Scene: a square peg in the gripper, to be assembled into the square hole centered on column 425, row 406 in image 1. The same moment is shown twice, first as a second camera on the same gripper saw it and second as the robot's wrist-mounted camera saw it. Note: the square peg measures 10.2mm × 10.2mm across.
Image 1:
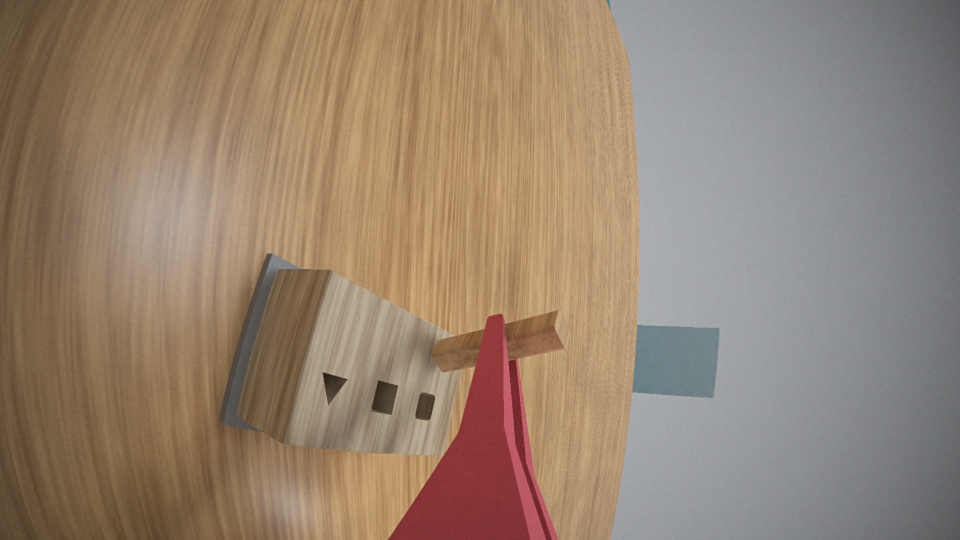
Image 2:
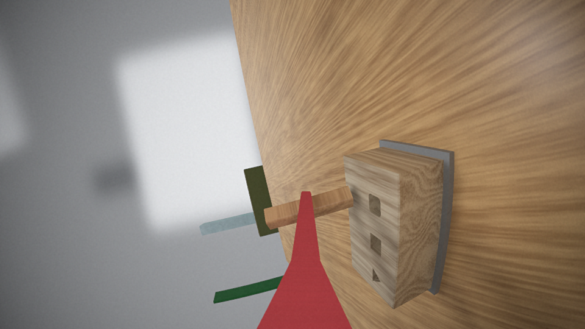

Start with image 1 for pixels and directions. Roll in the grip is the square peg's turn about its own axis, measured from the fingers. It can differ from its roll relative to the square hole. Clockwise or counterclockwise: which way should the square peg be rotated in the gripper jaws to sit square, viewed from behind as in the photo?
Counterclockwise
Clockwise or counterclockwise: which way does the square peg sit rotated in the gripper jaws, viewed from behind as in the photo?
Clockwise
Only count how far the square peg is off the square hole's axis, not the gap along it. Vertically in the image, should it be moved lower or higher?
Lower
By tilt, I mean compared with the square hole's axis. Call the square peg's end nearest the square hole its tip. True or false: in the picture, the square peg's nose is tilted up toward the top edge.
False
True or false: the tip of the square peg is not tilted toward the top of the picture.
True
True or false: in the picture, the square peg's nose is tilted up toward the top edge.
False
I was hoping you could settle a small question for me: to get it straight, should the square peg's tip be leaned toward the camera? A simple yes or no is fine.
Yes
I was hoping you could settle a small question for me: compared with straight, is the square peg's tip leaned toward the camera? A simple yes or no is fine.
No
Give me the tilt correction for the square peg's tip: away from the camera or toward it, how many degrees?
Toward the camera, 7°
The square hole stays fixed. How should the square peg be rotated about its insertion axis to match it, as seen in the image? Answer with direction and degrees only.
counterclockwise 36 degrees
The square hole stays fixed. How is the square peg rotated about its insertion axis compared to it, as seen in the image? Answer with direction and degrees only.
clockwise 36 degrees
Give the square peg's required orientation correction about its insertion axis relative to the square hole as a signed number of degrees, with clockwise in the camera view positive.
-36°
